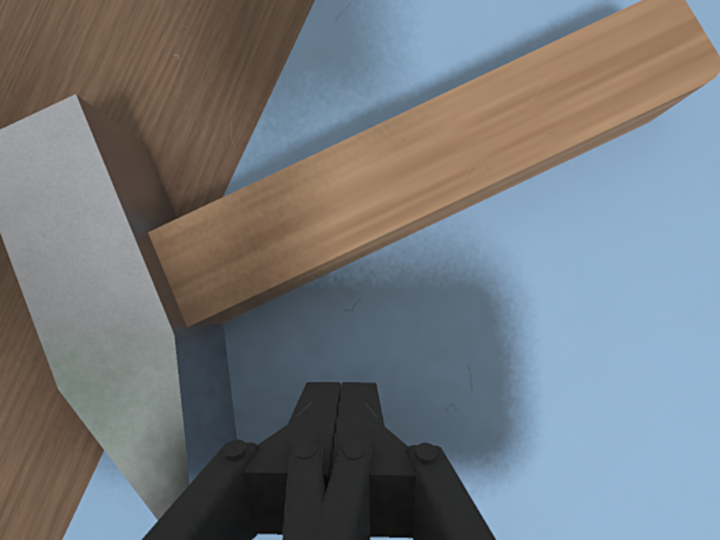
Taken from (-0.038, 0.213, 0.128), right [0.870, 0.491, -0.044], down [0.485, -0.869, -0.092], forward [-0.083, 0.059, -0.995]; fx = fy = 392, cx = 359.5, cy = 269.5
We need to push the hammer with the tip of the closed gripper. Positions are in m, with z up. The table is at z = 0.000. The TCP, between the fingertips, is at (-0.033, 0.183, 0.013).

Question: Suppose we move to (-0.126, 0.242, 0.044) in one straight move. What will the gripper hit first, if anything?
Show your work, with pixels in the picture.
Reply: Path of the gripper's tip: (342, 409) to (114, 17)
Height above the table: 0.013 m to 0.044 m
After 0.033 m, a finger hits the hammer at (248, 298).
Answer: The hammer
